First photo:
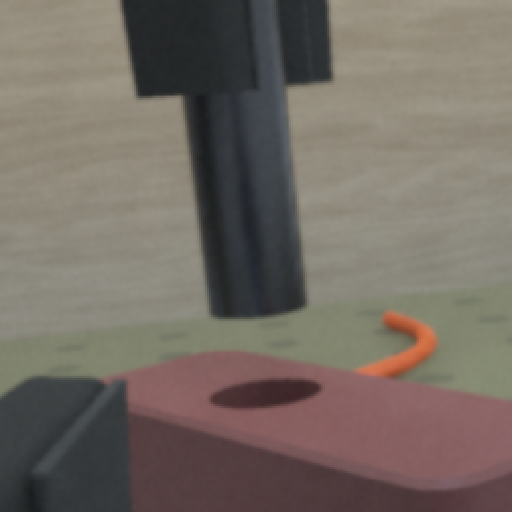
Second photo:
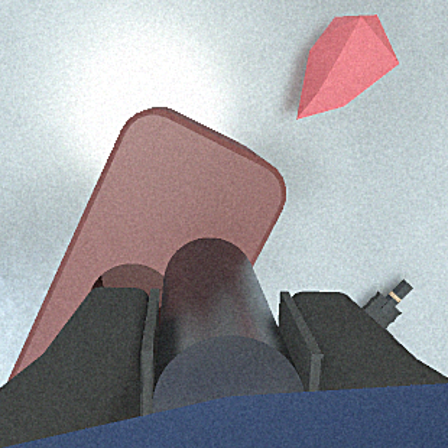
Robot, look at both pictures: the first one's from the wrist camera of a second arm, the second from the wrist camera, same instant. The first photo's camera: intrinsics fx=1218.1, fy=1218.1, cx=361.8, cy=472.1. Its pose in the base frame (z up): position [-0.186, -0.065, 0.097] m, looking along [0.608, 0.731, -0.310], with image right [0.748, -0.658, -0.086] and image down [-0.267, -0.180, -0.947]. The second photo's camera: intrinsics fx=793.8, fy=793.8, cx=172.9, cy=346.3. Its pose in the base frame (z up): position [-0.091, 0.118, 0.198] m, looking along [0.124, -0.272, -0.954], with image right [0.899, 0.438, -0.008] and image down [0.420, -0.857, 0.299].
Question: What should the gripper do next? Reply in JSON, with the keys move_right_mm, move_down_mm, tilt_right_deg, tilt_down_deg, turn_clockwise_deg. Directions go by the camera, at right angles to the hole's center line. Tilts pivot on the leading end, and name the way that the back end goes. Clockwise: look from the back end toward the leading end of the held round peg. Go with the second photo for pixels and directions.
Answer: {"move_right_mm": -14.0, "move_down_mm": 7.1, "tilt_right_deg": 0, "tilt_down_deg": 0, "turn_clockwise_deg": 0}
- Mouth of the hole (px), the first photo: [265, 392]
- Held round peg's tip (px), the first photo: [258, 309]
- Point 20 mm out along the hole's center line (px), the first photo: [250, 259]
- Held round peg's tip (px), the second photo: [209, 282]
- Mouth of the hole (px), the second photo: [132, 308]
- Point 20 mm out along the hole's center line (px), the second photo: [125, 338]
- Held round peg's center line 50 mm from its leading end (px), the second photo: [224, 380]
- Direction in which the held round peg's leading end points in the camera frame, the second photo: [0.01, -0.30, 0.95]
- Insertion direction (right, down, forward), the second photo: [0.01, -0.30, 0.95]
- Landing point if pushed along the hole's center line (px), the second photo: [207, 271]
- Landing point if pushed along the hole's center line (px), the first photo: [265, 369]
